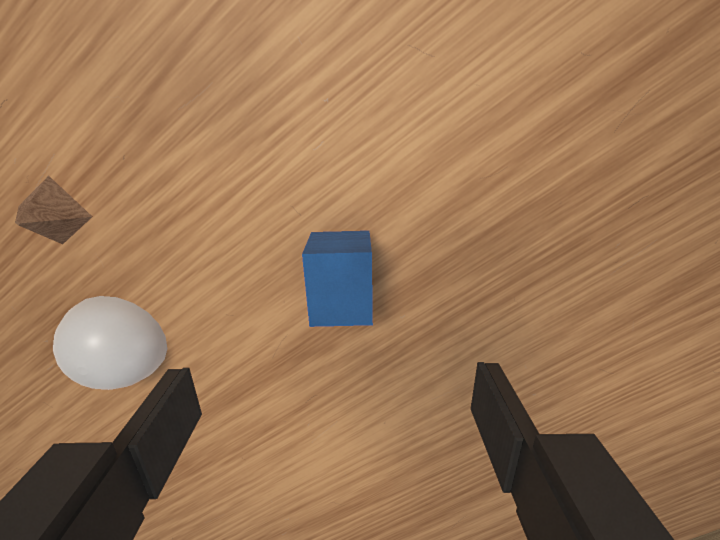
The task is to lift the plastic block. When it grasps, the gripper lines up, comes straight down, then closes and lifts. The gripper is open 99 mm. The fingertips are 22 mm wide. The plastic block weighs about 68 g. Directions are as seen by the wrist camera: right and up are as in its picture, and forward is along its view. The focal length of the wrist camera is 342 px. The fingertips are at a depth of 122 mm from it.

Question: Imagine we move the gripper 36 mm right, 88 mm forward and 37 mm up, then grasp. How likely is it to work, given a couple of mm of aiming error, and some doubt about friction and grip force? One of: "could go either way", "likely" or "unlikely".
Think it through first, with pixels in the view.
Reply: Open fingertips: [323, 280] and [484, 277]
Their height above the table: 29 mm
Way in: a finger hits the plastic block at [319, 305].
Answer: unlikely

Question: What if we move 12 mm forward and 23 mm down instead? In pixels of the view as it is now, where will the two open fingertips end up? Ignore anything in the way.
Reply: [211, 437] and [463, 433]

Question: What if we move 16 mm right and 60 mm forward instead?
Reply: [280, 350] and [465, 347]
